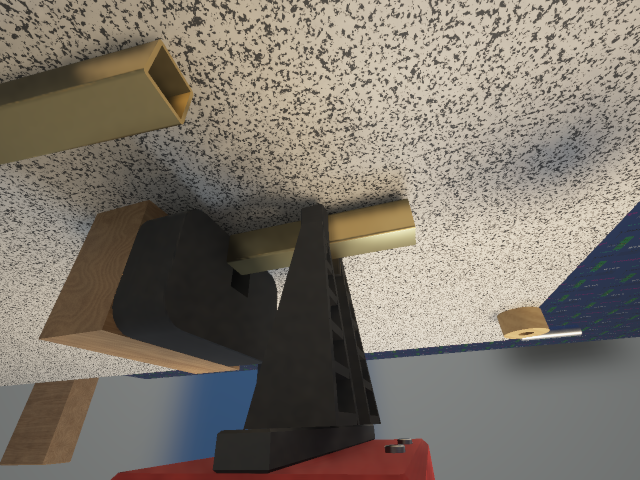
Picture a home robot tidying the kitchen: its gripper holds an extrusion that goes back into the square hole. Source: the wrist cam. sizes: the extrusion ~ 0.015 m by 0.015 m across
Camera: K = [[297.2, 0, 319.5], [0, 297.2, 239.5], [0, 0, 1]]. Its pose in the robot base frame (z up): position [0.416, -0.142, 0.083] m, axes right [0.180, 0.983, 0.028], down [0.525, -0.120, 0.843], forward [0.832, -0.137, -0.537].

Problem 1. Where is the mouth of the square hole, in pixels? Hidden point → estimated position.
[241, 277]

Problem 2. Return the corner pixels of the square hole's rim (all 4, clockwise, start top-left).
[234, 256], [250, 270], [247, 298], [230, 286]

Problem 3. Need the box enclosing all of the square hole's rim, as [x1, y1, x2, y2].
[230, 256, 250, 298]

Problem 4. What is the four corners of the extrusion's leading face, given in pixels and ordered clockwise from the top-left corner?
[230, 234], [245, 249], [242, 275], [226, 262]

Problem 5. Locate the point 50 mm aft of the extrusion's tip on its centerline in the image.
[338, 235]

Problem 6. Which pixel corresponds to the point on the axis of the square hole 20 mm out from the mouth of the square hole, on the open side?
[279, 270]

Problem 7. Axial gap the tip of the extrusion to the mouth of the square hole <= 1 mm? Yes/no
Yes

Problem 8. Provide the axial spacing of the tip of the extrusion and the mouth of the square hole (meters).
0.001 m

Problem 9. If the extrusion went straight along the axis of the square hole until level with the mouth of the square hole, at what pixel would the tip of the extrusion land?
[235, 255]

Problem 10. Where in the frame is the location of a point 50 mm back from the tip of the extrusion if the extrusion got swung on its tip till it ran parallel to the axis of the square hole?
[337, 235]

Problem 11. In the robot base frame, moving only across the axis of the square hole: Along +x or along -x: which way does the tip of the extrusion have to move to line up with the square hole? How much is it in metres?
+x, 0.007 m

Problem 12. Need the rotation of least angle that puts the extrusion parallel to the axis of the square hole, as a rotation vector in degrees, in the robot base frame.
[1, 0, 2]

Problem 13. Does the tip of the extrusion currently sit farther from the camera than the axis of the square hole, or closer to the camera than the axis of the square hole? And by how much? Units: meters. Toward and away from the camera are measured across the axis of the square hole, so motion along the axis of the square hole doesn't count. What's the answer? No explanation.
Closer, 0.002 m

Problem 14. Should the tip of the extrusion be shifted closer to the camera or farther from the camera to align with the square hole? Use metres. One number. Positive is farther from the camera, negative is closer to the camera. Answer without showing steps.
+0.002

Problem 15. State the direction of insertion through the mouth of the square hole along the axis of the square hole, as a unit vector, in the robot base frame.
[0.13, -0.99, 0.00]

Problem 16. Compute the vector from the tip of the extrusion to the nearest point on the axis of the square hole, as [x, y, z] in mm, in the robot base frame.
[7.2, 0.9, 8.3]

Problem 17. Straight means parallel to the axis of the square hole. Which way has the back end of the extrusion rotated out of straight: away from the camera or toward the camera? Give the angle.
Away from the camera, 2°

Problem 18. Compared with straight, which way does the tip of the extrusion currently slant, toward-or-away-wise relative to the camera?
Toward the camera

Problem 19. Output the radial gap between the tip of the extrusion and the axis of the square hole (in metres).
0.011 m
